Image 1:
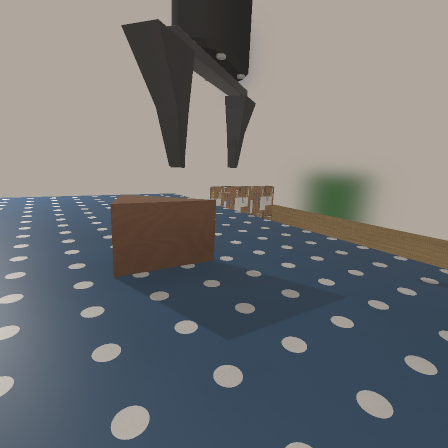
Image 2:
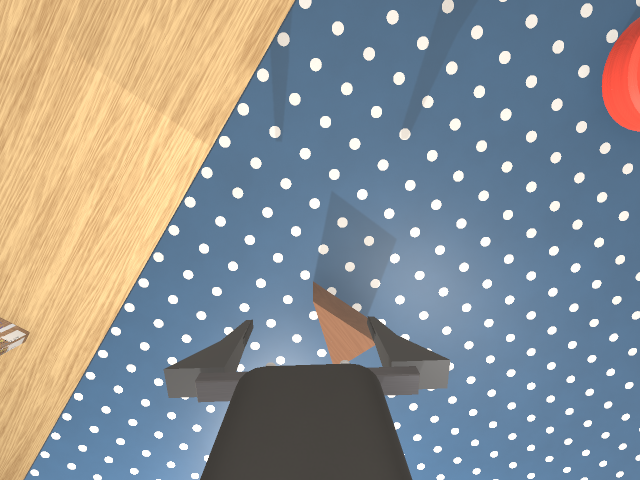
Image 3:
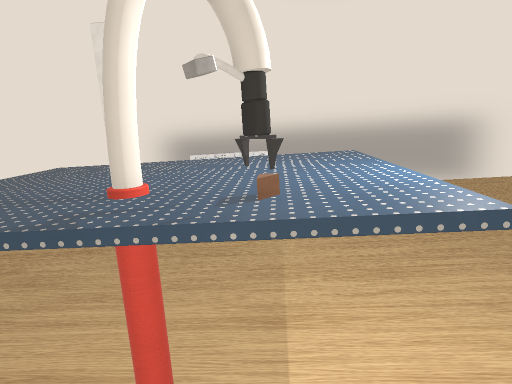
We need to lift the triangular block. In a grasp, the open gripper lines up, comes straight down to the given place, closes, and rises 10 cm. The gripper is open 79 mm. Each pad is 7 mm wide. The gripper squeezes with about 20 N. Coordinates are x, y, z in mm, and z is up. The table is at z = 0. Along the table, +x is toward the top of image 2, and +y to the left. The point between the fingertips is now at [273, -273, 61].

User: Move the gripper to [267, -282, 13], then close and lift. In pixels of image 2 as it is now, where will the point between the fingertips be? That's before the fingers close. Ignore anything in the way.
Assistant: [320, 299]

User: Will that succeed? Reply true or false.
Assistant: true

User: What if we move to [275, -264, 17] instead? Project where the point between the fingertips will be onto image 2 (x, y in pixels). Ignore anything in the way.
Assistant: [300, 292]

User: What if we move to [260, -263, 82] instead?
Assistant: [294, 359]

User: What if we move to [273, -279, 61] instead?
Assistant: [319, 321]

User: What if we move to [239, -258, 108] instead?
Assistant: [281, 426]

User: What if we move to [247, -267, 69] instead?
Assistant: [301, 361]

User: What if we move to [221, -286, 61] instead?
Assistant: [328, 385]

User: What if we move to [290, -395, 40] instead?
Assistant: [469, 285]

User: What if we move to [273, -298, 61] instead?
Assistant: [346, 321]
